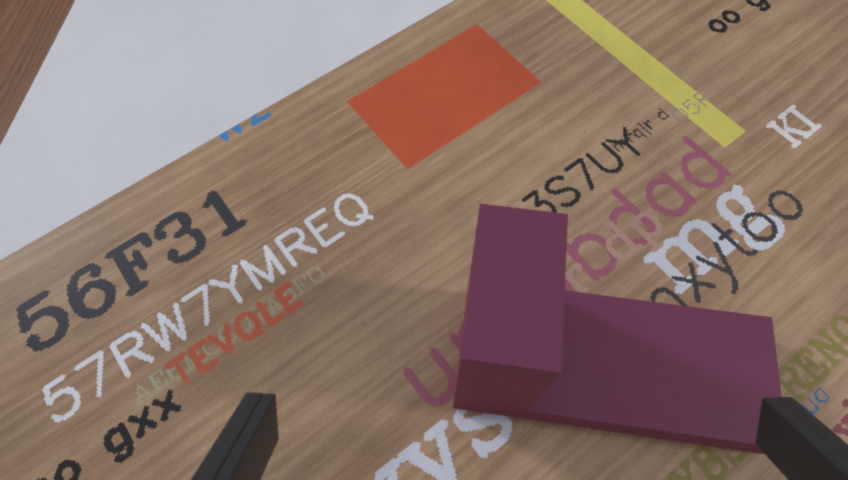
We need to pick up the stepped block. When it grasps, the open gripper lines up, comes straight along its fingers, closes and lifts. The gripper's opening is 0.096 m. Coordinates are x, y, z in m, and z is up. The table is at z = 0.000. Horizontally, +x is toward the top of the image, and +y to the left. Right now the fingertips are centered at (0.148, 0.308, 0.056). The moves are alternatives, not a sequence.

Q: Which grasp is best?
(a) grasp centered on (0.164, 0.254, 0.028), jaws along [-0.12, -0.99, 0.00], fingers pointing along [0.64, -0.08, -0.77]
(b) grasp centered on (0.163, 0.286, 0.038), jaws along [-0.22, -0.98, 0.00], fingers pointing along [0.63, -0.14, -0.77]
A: (b)

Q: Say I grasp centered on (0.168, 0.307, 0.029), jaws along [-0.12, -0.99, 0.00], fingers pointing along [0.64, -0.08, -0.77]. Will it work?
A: Yes

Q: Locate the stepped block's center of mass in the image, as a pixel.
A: (568, 343)

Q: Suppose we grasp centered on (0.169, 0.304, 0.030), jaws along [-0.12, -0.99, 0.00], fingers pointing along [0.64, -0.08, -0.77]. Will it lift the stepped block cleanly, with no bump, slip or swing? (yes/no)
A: yes

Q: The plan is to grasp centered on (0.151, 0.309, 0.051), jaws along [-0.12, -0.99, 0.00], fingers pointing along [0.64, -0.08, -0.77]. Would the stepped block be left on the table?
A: Yes

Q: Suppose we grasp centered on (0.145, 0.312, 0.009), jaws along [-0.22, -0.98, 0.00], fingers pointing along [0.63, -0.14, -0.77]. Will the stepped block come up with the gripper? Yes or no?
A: No

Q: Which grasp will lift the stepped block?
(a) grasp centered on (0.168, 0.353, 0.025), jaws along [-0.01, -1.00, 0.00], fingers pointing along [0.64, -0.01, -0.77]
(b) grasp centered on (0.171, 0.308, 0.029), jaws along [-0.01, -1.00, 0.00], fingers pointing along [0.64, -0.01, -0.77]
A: (b)
